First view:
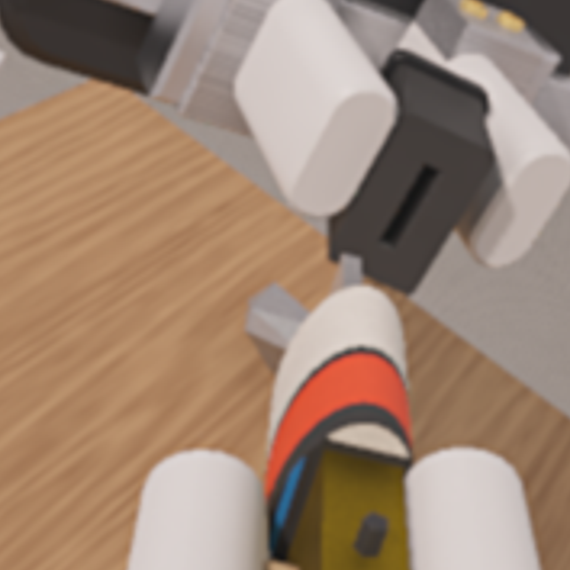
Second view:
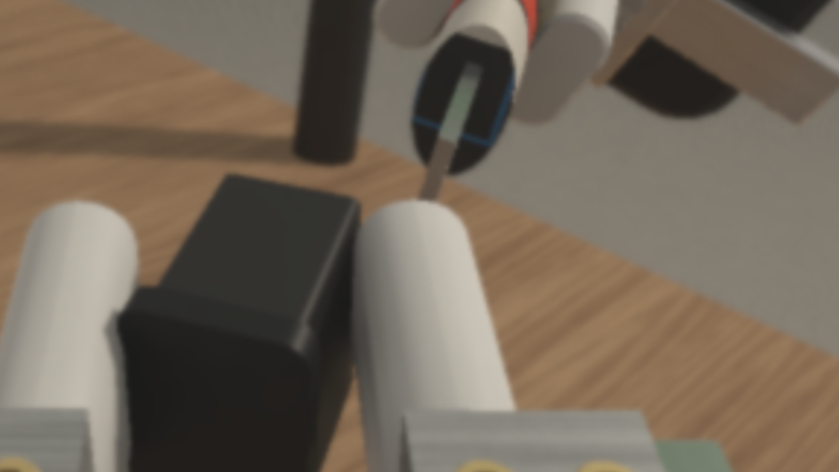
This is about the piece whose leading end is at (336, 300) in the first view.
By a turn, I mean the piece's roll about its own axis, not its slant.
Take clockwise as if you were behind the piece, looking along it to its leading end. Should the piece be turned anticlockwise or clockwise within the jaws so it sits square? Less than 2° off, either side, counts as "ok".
anticlockwise
